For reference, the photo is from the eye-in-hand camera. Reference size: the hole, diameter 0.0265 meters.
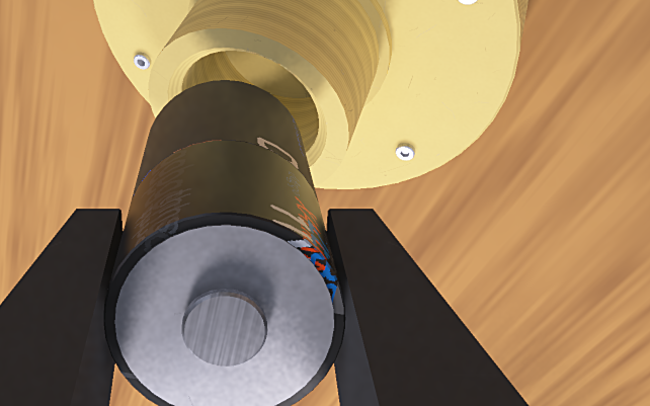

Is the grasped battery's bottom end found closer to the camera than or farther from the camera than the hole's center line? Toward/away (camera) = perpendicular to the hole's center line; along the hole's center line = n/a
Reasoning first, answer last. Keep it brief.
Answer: Tip at [224, 154], hole at [244, 117]
Gap along the axis ≈ 13.5 mm
Pushed straight in, it lands at [251, 104]
Its miss has a component of 14.5 px closer to the camera
Scale that way ≈ 3.96 px/mm
Offset = 14.5 / 3.96 = 3.7 mm
=> closer

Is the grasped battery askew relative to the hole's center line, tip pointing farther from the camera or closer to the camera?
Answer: farther

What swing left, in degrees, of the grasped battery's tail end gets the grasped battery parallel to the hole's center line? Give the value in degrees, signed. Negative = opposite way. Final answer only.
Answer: +10

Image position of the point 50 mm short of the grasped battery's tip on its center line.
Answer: [224, 324]

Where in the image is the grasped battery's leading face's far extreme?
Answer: [197, 221]

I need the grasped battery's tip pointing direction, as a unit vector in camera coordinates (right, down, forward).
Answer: [0.00, -0.30, 0.95]

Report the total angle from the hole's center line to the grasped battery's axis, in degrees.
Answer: 31 degrees
